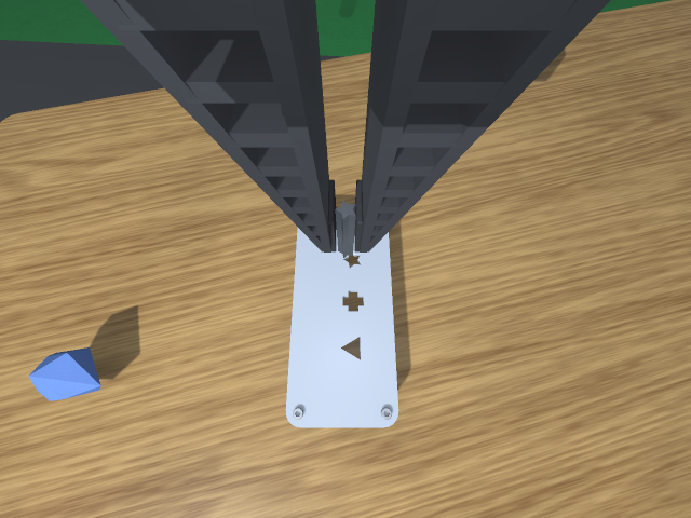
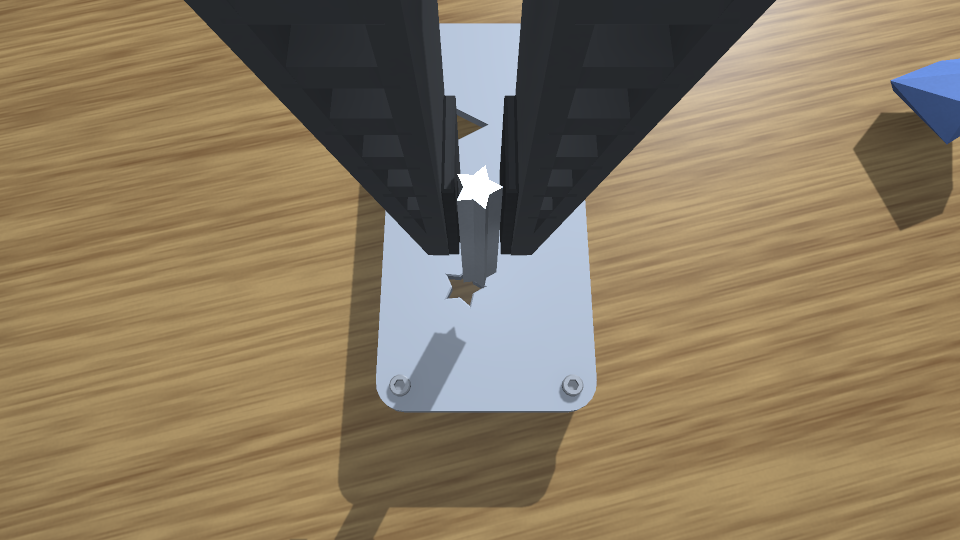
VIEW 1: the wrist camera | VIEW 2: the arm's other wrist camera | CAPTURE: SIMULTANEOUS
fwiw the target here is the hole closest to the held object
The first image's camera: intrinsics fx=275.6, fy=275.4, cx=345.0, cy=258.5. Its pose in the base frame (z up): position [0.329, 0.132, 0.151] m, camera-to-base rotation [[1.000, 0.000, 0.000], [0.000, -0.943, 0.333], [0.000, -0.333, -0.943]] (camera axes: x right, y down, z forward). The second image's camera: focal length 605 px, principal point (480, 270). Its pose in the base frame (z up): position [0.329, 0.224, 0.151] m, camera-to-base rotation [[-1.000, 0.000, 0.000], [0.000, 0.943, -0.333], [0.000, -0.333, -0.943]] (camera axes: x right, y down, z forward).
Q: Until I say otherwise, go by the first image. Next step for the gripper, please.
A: Move the held object 3 mm right. Then guide it straight in.
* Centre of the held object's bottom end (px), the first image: (346, 251)
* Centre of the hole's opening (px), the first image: (352, 258)
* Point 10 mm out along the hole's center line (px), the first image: (353, 252)
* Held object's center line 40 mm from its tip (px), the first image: (346, 209)
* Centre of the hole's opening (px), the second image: (463, 286)
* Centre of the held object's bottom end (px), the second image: (478, 272)
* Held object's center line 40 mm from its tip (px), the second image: (477, 187)
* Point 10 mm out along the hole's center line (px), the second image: (462, 272)
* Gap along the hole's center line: 11 mm
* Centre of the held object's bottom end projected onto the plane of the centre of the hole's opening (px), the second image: (478, 287)
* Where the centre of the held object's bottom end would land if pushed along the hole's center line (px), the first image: (346, 258)
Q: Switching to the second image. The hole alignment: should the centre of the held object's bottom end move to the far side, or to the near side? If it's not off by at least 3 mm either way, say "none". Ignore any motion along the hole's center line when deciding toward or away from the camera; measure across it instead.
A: none
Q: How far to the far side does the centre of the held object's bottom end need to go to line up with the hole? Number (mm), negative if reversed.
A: 0
